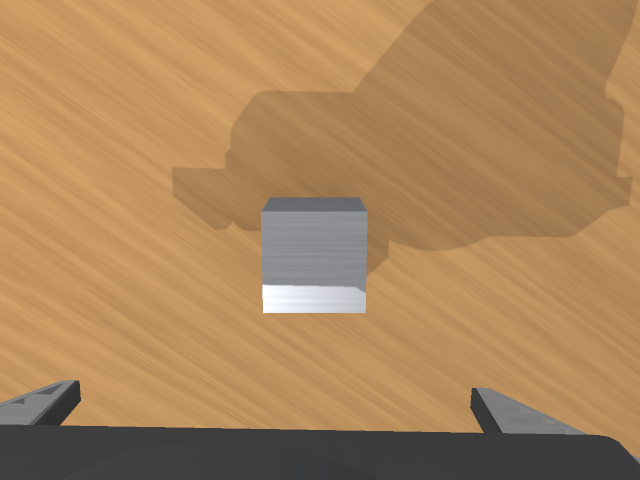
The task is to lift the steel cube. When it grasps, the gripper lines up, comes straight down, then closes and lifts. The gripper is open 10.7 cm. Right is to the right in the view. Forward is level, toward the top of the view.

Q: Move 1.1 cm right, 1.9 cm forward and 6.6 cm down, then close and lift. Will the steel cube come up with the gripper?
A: Yes.
